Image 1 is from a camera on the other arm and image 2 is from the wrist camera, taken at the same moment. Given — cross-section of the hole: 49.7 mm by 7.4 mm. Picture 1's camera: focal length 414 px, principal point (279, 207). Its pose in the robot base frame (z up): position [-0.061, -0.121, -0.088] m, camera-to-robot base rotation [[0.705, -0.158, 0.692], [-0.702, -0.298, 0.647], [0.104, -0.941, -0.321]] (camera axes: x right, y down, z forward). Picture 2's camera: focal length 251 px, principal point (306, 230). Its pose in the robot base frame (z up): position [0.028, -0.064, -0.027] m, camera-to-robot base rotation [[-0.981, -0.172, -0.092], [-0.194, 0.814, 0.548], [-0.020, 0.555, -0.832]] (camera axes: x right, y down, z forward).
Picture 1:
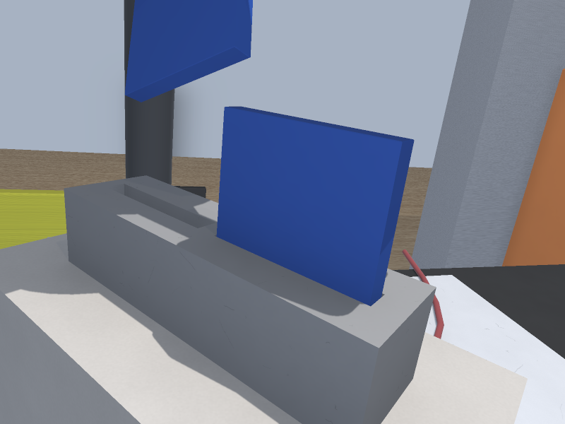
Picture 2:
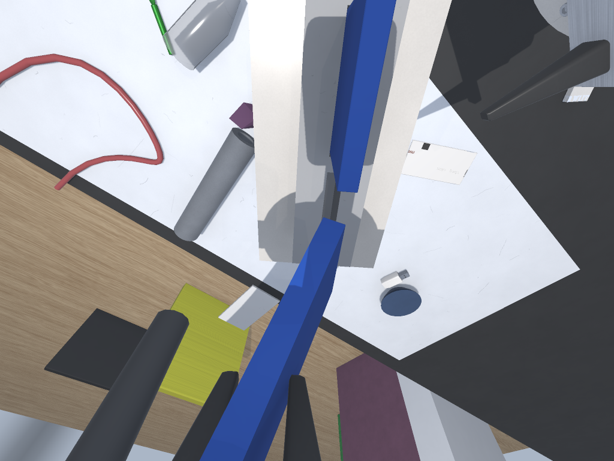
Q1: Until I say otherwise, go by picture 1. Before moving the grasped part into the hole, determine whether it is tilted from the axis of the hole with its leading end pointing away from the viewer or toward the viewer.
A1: Toward
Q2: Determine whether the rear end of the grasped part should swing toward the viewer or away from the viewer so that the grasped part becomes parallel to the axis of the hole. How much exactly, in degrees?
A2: 31° toward
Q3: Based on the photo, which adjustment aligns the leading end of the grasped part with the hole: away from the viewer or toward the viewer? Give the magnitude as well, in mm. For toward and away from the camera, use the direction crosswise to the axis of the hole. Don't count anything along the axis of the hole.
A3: 4.0 mm away
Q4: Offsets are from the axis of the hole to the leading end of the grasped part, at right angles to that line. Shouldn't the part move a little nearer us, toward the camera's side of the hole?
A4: No
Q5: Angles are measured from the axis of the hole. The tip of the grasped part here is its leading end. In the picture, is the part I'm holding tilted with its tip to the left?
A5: Yes
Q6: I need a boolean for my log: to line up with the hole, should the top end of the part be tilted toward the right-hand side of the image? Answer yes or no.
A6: no
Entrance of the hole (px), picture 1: (156, 203)
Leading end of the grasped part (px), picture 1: (181, 78)
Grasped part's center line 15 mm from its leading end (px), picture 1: (185, 33)
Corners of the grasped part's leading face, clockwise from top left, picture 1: (124, 95), (234, 46), (250, 57), (141, 102)
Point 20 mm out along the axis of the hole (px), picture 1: (156, 144)
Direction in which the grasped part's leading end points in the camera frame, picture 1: [-0.02, 0.98, -0.21]
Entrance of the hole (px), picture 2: (328, 219)
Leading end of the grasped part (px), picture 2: (328, 262)
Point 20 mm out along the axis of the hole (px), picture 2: (331, 243)
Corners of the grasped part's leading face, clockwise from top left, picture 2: (323, 216), (345, 224), (332, 291), (318, 285)
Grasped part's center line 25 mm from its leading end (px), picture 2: (299, 330)
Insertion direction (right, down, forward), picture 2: [0.02, -0.55, 0.83]
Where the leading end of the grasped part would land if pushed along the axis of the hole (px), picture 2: (324, 206)
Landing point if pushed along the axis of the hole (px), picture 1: (178, 207)
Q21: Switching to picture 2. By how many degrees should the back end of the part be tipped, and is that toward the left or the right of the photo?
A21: 25°, toward the right.
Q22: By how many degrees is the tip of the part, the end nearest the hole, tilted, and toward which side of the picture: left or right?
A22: 25° to the right
